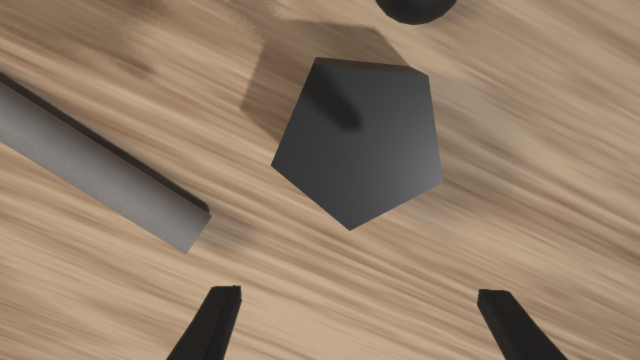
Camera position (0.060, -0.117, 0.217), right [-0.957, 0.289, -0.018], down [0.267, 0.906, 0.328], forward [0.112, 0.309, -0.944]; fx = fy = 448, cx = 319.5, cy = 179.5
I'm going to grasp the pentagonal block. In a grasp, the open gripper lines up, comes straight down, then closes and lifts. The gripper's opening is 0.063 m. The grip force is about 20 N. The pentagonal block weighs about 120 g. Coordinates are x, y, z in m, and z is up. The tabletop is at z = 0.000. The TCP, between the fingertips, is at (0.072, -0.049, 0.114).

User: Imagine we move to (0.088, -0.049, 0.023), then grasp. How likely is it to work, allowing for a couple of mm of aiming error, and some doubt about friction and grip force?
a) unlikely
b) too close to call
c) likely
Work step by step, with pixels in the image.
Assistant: Open fingertips: (245, 190) and (381, 191)
Their height above the table: 0.023 m
Way in: a finger hits the pentagonal block at (387, 200).
Answer: a
